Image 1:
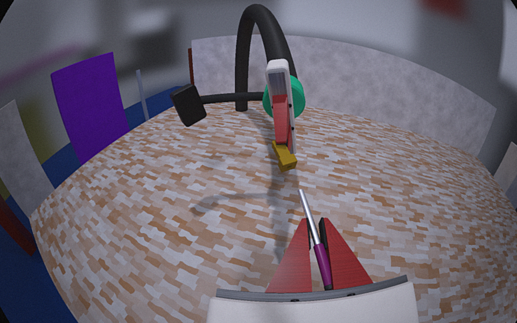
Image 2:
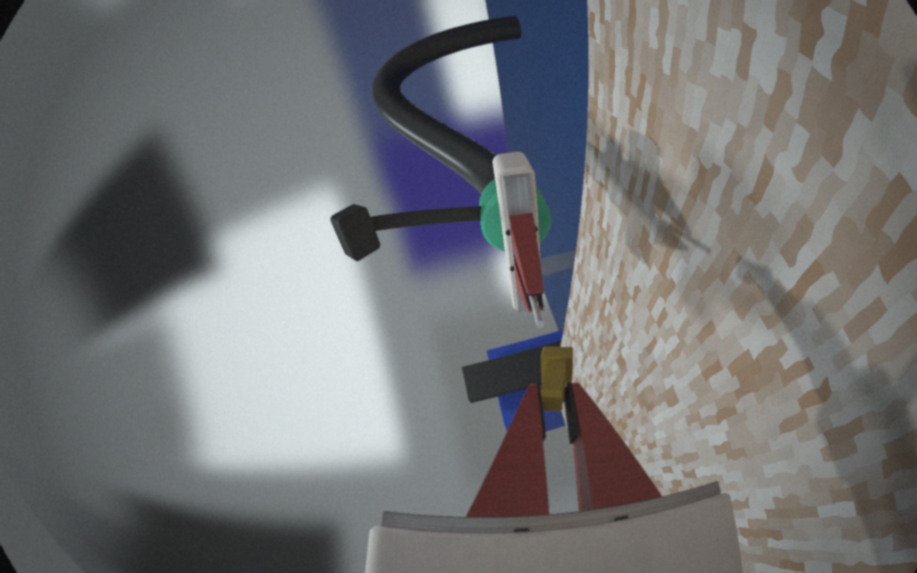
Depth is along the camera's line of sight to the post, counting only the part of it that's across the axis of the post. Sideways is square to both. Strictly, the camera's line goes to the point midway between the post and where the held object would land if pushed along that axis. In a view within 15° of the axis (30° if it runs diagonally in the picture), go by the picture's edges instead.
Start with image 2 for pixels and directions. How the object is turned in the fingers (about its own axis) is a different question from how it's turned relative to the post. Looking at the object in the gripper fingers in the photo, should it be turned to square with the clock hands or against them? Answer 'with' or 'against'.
with
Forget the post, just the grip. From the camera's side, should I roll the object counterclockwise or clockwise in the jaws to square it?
clockwise
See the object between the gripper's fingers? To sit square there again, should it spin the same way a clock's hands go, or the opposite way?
It should spin the same way as a clock's hands, by 7°.
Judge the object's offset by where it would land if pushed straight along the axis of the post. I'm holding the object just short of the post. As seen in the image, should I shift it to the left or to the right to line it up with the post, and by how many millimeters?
To the left, 4 mm
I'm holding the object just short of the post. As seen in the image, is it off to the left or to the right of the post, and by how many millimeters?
To the right, 4 mm
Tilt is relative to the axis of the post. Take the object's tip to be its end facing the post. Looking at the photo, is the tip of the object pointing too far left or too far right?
It's pointing too far right.
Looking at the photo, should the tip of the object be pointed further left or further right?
It should be pointed further left.
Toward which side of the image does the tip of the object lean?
Right
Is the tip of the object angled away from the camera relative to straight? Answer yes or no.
yes
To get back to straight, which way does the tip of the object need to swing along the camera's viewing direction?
Toward the camera
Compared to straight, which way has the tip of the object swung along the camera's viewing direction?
Away from the camera
